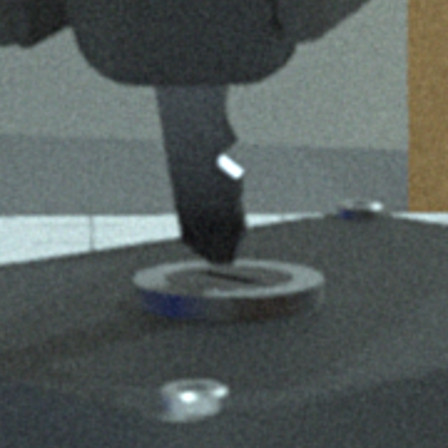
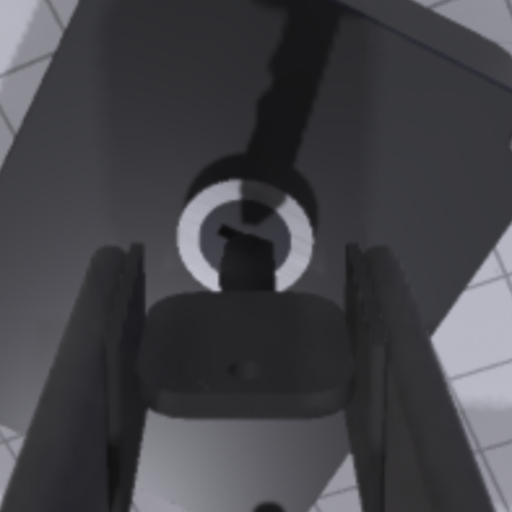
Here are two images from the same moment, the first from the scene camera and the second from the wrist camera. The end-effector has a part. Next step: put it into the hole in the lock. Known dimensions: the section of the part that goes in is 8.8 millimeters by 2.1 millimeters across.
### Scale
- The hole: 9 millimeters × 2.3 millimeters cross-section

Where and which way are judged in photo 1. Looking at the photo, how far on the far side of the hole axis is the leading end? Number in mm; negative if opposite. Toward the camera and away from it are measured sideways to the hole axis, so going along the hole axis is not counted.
-1
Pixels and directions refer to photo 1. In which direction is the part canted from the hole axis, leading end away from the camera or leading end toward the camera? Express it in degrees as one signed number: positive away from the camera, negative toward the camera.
6.5
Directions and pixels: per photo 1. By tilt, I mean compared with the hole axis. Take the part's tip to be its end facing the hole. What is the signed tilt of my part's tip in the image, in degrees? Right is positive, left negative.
6.7°
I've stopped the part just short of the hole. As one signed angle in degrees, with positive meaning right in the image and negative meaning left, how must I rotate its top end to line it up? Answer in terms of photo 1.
6.7°
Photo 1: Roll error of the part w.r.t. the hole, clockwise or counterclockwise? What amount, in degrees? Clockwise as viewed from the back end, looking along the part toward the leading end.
counterclockwise, 27.4 degrees
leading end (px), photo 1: (223, 262)
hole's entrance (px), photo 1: (229, 277)
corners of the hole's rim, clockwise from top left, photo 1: (195, 273), (210, 270), (263, 281), (248, 284)
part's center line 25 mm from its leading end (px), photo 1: (189, 48)
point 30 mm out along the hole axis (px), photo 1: (220, 15)
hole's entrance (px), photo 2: (244, 240)
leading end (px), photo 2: (244, 240)
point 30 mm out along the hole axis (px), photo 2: (229, 362)
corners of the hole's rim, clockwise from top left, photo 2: (222, 222), (273, 247), (266, 258), (216, 234)
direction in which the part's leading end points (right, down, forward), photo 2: [0.02, -0.19, 0.98]
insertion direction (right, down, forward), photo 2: [0.09, -0.33, 0.94]
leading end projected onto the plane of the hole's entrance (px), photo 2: (245, 234)
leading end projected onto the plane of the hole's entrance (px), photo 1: (224, 279)
